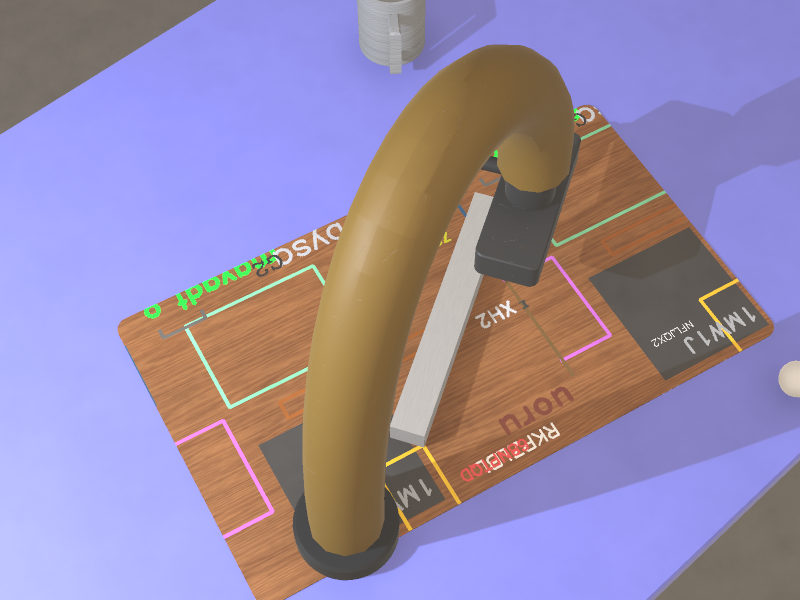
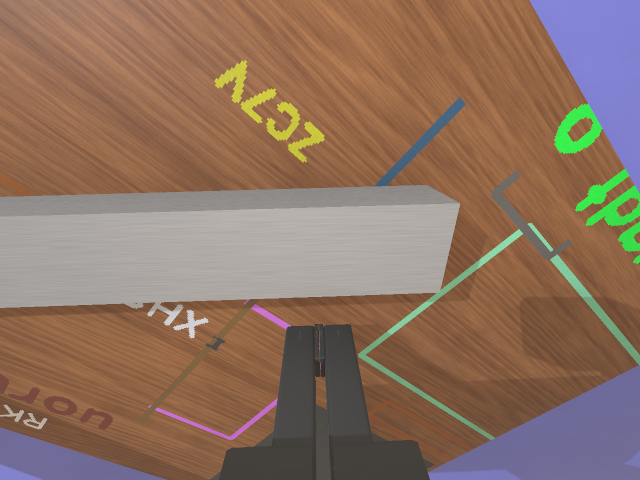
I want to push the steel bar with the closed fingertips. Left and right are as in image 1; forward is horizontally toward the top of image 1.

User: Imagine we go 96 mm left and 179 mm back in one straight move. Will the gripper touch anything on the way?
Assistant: Yes
